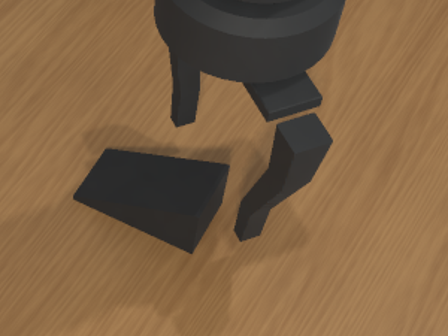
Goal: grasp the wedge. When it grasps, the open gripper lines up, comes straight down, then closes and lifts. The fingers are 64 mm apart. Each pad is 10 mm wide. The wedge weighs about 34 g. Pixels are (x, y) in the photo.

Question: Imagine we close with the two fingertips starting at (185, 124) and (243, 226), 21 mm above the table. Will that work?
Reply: No
